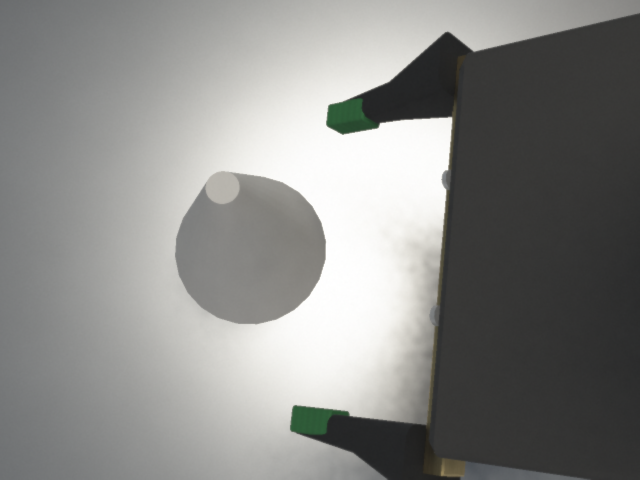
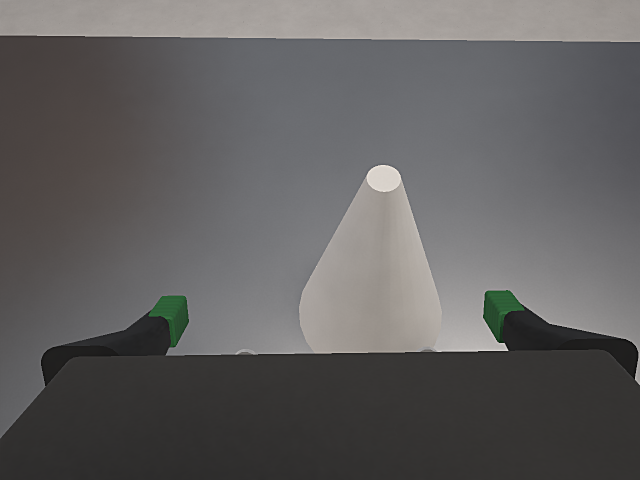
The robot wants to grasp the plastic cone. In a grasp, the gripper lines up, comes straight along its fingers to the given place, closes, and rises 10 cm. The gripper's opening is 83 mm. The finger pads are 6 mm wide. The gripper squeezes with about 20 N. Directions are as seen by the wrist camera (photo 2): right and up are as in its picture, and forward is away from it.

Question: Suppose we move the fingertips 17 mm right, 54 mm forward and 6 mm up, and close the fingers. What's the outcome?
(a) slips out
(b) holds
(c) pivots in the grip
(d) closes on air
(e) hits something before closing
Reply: b

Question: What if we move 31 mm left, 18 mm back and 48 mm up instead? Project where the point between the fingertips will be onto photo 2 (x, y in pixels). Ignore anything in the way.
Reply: (212, 121)

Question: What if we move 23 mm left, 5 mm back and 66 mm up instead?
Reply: (251, 66)
